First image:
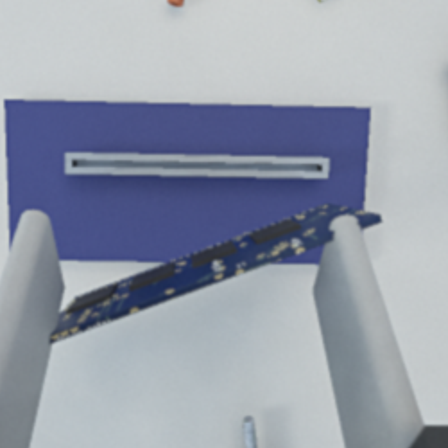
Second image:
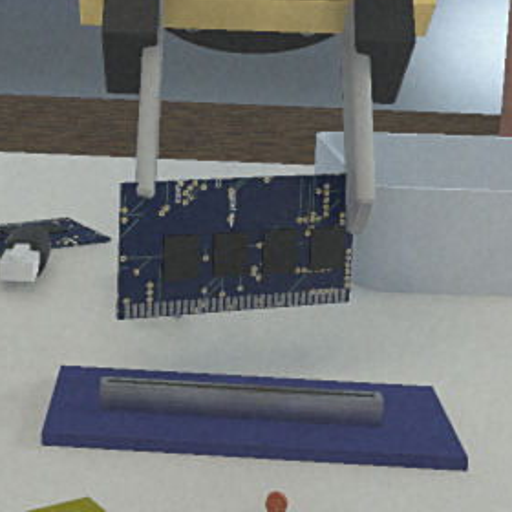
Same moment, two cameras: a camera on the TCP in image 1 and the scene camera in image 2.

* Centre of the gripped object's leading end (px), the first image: (201, 252)
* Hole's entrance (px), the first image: (197, 165)
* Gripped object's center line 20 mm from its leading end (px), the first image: (204, 266)
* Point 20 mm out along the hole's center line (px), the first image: (199, 164)
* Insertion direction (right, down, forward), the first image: [-0.02, -0.15, 0.99]
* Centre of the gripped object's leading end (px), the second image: (235, 310)
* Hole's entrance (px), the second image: (240, 388)
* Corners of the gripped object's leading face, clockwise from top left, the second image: (120, 317), (342, 300), (345, 302), (122, 319)
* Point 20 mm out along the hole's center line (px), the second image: (244, 311)
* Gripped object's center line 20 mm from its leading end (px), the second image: (239, 237)
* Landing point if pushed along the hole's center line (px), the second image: (233, 358)
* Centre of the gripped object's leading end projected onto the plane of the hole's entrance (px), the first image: (200, 245)

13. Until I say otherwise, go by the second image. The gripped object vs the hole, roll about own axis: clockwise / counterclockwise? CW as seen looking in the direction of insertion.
Counterclockwise

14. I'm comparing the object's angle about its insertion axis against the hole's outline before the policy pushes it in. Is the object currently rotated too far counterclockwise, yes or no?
Yes.

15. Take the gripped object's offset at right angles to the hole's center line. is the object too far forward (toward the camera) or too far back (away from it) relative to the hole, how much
too far back, 21 mm

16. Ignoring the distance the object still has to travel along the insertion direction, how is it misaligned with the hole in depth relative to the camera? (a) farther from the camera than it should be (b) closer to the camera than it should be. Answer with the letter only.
a

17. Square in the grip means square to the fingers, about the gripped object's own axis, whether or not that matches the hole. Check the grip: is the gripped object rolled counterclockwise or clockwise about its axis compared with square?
Counterclockwise

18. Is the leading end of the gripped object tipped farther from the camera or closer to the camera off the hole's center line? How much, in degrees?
0 degrees
